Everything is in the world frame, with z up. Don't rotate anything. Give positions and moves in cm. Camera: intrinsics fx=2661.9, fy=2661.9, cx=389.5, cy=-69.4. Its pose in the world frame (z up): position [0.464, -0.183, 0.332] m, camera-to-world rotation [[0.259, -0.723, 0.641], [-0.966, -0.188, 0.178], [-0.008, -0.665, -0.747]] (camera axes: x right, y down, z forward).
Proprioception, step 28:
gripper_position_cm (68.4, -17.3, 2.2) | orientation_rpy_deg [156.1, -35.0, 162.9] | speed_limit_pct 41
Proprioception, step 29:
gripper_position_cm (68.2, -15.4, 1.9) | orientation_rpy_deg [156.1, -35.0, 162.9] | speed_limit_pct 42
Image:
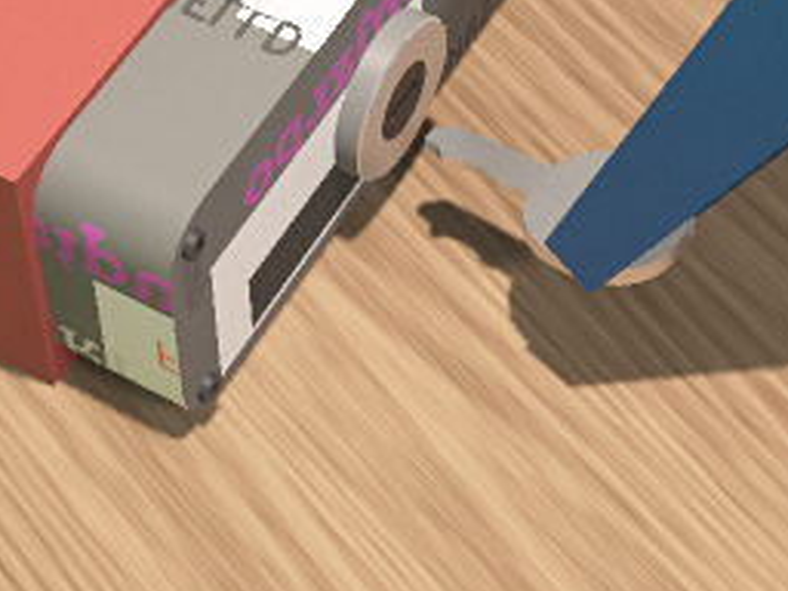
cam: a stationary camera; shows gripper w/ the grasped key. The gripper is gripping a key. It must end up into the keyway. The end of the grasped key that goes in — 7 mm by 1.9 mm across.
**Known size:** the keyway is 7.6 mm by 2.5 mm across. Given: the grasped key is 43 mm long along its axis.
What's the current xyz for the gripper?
(68.2, -15.4, 1.9)
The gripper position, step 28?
(68.4, -17.3, 2.2)
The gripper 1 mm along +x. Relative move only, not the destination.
(0.1, 0.0, 0.0)
